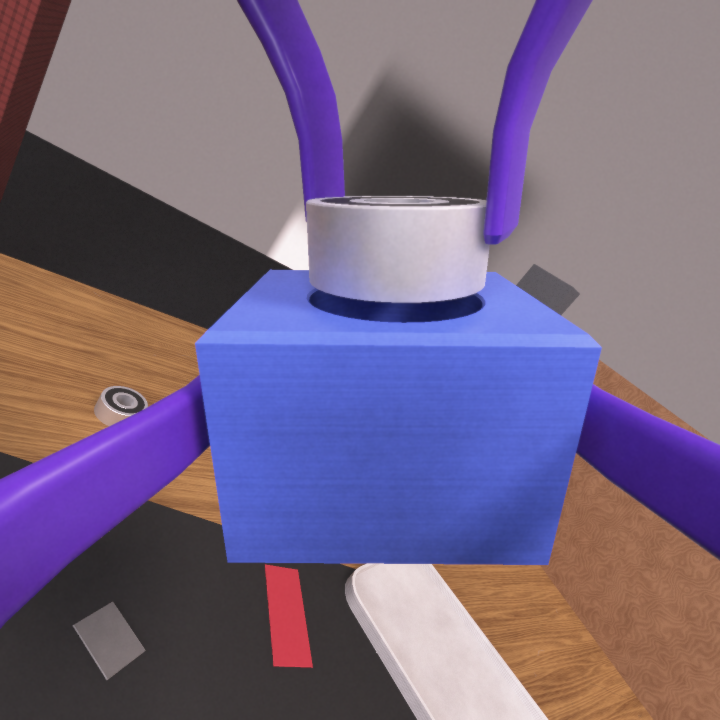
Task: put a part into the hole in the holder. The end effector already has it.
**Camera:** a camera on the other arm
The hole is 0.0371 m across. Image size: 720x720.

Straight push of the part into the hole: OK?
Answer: Yes. It's lined up and straight, so slide it straight in.
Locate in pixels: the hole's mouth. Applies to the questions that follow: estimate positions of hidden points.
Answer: (394, 295)
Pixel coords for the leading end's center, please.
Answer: (395, 278)
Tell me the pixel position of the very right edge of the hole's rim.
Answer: (481, 298)
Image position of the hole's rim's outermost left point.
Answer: (310, 293)
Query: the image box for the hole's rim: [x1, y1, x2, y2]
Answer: [309, 278, 482, 321]
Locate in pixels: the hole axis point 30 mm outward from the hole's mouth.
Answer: (401, 140)
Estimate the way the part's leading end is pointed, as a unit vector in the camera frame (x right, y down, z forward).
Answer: [0.00, 0.91, 0.40]
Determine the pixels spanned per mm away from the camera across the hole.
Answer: 1.1
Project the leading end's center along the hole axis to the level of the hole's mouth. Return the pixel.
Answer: (395, 295)
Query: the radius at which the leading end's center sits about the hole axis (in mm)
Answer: 0.1
